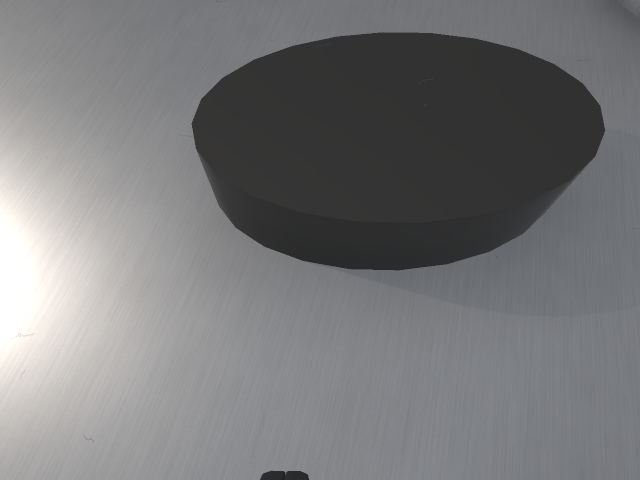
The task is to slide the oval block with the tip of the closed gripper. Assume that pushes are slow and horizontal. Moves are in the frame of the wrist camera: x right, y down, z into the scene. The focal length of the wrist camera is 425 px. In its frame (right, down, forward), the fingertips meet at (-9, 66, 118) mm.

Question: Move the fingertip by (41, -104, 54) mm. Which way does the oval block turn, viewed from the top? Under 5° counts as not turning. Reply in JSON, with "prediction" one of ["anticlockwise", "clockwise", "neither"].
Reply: {"prediction": "neither"}

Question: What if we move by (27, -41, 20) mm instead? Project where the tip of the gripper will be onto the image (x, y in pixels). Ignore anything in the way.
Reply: (374, 317)
